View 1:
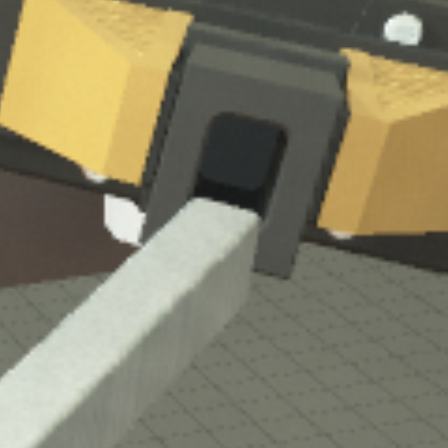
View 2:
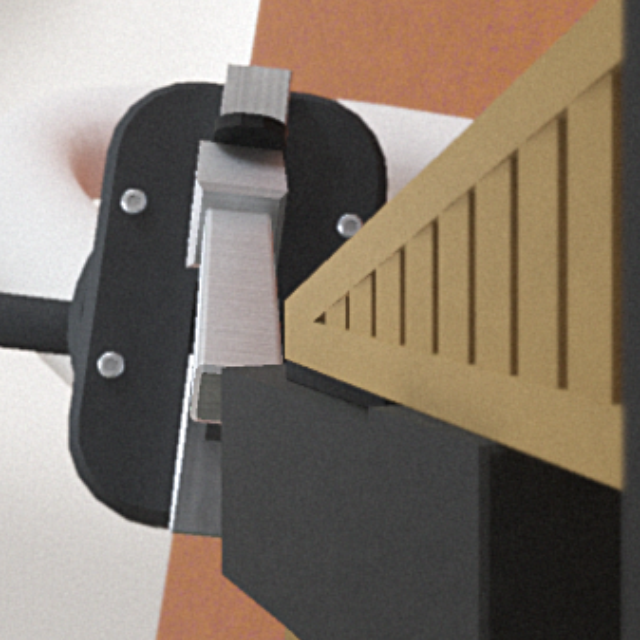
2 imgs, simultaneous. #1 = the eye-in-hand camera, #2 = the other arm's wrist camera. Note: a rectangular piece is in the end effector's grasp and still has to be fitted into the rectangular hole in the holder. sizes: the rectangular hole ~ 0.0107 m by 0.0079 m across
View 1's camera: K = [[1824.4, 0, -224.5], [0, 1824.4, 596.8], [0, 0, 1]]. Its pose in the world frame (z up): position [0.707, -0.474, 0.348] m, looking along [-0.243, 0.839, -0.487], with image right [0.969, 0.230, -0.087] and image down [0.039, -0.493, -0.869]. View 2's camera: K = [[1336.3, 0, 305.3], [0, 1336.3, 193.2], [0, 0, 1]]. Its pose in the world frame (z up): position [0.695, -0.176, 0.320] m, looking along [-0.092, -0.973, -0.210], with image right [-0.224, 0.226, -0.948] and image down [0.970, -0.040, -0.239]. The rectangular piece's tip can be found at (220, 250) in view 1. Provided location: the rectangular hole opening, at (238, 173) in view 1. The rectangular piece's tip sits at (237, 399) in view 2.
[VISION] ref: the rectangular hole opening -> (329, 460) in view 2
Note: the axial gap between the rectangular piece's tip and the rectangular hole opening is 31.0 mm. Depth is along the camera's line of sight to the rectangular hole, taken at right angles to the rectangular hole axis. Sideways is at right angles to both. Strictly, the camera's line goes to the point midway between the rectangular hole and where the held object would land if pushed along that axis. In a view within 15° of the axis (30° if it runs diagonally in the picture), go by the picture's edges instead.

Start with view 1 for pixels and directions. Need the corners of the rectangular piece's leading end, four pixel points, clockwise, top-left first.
(199, 201), (256, 216), (241, 298), (186, 282)
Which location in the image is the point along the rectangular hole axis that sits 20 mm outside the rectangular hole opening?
(236, 202)
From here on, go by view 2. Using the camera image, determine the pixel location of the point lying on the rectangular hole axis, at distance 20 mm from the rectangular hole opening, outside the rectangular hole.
(247, 421)
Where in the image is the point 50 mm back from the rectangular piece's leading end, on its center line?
(236, 244)
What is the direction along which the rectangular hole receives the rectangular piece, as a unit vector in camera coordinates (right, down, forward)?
[0.38, 0.00, -0.93]
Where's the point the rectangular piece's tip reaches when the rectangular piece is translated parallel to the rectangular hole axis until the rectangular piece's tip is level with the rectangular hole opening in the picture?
(361, 452)
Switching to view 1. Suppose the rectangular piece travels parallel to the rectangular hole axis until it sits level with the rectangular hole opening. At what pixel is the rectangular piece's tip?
(226, 199)
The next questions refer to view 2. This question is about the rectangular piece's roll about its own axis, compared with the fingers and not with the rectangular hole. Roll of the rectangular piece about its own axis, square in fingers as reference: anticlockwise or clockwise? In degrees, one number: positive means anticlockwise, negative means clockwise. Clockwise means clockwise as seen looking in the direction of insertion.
-1
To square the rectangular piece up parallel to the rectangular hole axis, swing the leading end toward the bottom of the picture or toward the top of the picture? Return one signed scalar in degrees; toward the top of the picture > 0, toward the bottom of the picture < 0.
23
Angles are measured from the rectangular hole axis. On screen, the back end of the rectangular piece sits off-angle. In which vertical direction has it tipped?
Up
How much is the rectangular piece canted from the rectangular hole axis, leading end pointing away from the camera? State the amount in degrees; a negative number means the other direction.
-10
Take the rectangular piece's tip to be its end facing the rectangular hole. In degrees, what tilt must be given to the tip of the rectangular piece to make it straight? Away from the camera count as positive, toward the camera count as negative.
+10°
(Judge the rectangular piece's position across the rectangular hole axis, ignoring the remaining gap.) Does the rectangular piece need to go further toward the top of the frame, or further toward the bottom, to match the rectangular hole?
Further toward the bottom
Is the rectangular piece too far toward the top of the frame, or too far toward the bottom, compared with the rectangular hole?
Too far toward the top
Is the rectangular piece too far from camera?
Yes
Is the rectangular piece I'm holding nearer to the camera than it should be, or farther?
It's farther than it should be.
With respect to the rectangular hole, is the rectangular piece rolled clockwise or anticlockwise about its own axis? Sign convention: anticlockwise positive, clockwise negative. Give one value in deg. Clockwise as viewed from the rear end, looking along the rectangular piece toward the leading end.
4
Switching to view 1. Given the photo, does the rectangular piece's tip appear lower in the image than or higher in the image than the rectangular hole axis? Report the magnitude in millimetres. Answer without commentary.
lower, 2.7 mm
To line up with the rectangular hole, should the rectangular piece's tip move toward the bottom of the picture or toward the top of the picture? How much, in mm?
up, 2.7 mm
